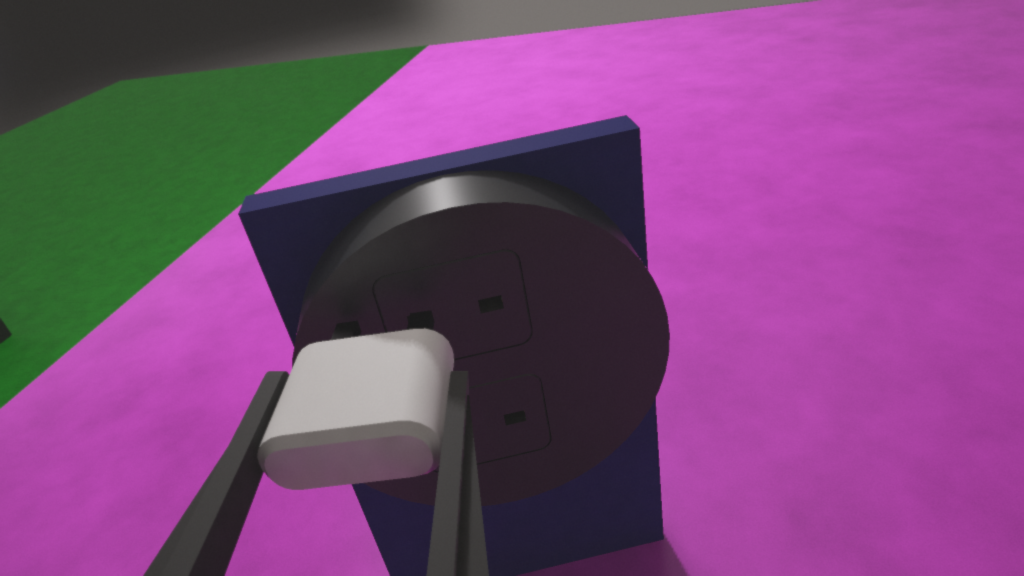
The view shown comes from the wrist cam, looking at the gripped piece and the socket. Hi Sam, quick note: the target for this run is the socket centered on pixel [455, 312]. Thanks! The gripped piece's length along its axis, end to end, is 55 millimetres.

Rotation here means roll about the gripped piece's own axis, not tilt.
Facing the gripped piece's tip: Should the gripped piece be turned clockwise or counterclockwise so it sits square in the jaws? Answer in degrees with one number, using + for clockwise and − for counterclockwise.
-10

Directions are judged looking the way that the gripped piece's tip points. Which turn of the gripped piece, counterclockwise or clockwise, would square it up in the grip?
clockwise
